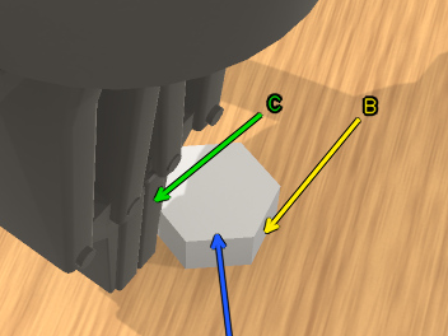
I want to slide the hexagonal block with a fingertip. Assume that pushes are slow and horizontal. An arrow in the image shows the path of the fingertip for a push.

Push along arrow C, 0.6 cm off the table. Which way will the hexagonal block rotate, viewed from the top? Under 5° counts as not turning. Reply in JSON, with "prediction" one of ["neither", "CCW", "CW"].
{"prediction": "CCW"}

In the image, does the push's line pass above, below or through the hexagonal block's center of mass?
Above it

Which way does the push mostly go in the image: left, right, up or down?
left
